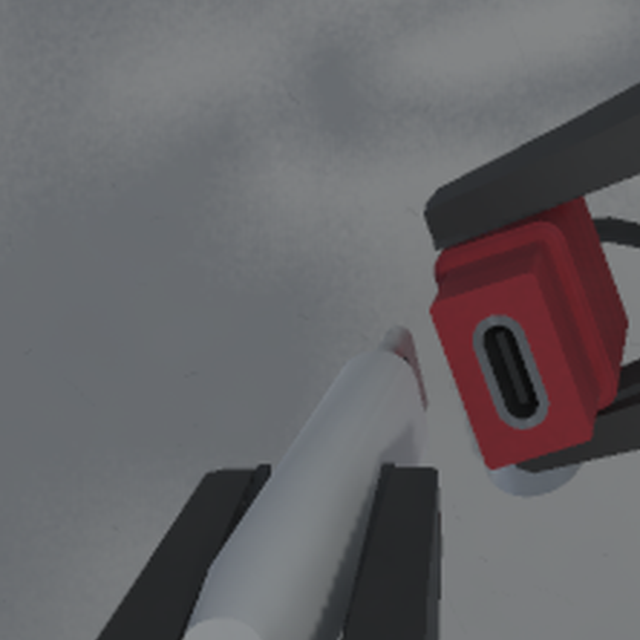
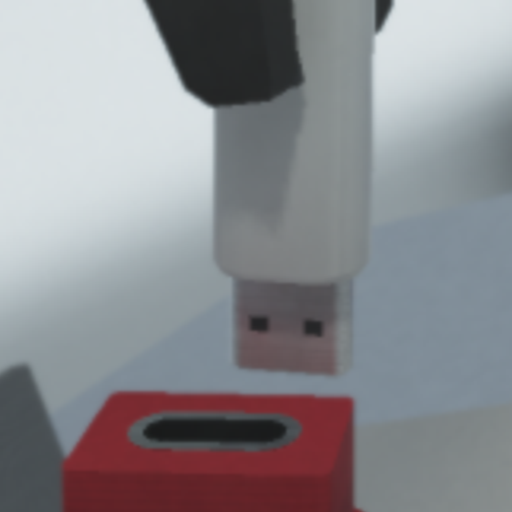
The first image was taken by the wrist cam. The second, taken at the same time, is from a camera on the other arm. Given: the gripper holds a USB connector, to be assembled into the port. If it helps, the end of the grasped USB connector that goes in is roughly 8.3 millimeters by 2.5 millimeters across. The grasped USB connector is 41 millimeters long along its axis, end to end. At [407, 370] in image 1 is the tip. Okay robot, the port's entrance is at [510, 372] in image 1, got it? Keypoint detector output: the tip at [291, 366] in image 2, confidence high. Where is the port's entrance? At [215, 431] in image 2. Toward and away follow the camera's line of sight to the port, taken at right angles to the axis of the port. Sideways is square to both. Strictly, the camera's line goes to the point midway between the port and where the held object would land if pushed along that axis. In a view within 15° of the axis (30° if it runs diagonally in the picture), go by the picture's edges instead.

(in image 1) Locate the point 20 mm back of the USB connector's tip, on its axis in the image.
[337, 493]
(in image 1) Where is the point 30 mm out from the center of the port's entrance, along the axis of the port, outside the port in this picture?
[439, 579]
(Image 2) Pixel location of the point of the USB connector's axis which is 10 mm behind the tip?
[293, 221]
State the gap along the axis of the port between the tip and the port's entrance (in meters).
0.0002
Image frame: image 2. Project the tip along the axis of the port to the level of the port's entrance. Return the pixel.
[291, 369]
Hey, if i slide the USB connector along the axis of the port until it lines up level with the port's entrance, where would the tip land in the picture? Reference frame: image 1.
[407, 369]
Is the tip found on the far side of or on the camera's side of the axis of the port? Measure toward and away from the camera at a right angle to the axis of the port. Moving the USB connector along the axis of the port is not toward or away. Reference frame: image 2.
Far side
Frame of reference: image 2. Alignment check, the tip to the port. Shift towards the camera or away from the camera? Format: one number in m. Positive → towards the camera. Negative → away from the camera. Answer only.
0.0077
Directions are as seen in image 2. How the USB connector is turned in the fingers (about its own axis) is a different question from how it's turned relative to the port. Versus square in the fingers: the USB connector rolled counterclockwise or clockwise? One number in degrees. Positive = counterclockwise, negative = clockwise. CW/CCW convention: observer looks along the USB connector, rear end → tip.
12
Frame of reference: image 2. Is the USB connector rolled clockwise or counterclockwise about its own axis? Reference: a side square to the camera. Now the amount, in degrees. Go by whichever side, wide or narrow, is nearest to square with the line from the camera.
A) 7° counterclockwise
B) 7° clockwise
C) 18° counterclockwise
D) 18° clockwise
D
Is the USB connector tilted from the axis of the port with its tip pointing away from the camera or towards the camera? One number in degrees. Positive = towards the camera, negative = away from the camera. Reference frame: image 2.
1
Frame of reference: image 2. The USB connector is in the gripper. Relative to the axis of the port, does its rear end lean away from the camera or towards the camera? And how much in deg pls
1° away
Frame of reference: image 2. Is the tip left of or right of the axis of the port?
Right
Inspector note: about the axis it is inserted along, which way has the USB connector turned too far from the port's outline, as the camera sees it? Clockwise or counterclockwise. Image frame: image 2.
clockwise
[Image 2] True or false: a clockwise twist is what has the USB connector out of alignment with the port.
True
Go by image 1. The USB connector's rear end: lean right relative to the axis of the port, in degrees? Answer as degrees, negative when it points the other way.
-1
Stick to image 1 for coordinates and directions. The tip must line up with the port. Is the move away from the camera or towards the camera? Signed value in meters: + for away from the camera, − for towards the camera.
-0.0036
